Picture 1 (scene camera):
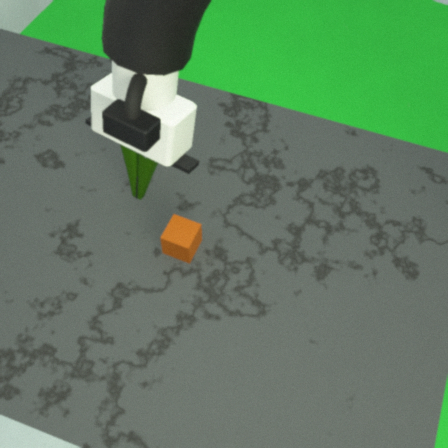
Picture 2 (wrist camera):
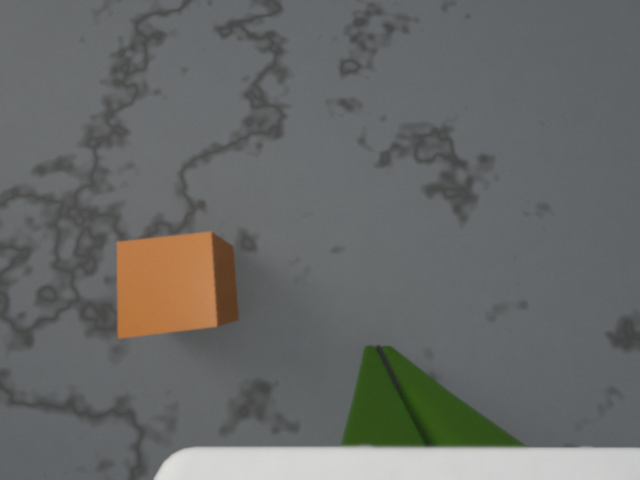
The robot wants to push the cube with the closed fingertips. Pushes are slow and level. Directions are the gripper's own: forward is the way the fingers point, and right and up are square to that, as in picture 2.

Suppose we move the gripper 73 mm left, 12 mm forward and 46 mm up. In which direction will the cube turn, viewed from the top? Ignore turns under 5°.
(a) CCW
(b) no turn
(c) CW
a

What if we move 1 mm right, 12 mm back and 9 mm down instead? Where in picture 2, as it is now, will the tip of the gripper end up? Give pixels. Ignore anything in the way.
(385, 395)
